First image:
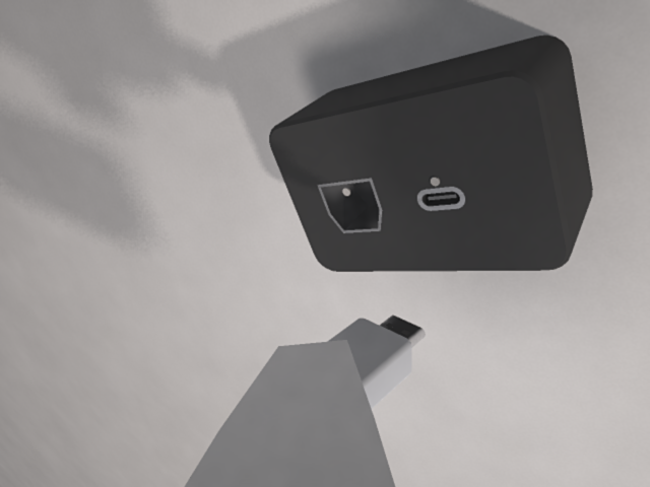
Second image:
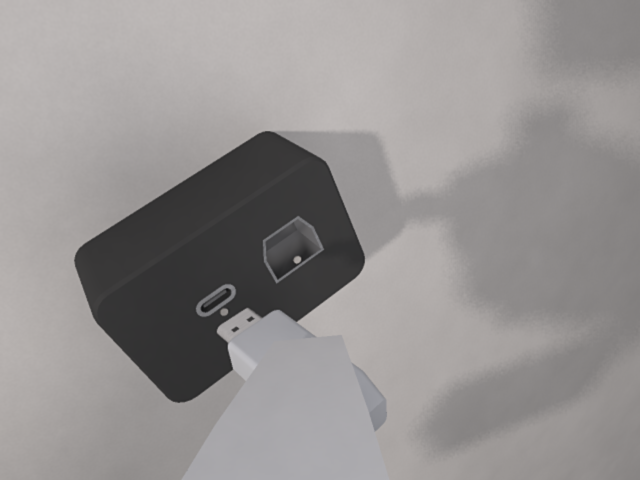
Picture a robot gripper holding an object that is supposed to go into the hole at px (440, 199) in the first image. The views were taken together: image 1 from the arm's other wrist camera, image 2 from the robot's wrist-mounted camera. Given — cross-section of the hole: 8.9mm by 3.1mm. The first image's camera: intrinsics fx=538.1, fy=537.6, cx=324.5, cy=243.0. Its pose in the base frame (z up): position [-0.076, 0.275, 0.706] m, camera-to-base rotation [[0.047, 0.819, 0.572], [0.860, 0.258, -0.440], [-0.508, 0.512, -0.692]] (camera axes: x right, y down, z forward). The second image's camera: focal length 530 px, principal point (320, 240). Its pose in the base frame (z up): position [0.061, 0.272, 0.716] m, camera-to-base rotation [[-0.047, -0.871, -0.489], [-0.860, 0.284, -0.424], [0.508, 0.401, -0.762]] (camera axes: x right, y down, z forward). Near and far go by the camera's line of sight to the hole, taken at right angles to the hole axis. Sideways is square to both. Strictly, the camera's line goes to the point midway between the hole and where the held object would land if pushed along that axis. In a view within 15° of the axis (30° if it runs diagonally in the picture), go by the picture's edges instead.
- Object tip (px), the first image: (408, 325)
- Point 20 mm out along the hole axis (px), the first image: (403, 246)
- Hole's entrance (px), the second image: (216, 300)
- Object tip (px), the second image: (233, 320)
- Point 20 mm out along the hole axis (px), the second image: (248, 344)
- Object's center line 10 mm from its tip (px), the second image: (265, 346)
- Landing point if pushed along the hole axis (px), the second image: (190, 261)
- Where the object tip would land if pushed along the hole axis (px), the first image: (455, 252)
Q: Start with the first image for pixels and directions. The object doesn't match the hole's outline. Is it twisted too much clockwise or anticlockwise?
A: clockwise
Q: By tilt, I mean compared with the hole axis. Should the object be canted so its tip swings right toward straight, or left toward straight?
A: Left
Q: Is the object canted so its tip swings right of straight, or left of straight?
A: Right
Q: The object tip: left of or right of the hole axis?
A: Right
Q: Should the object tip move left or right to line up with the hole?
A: Left
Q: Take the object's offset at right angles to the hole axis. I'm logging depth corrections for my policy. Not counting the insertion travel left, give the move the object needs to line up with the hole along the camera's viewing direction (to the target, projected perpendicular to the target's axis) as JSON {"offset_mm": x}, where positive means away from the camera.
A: {"offset_mm": -10.0}
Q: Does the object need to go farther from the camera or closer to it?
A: Closer to the camera, by 10.0 mm.
